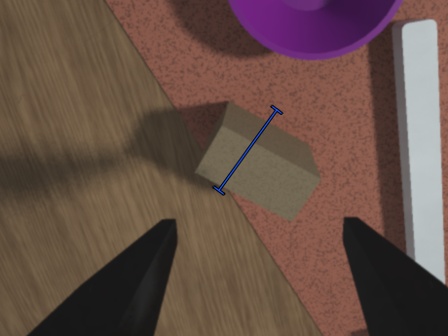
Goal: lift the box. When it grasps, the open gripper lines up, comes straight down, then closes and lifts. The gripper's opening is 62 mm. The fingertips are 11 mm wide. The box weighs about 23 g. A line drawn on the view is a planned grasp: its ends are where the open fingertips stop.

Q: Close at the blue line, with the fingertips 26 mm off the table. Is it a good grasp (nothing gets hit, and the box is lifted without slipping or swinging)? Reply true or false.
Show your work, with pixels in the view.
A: Open fingertips: (218, 190) and (276, 109)
Way in: clear.
The fingers overlap it by 25 mm from their tips.
Width at the pads: 31 mm
Once gripped, the pads press on it head-on.
Weight: about 23 g
Center of mass: (258, 156), 8 mm horizontally from the middle of where it's gripped
The pads can hold that.
Answer: true
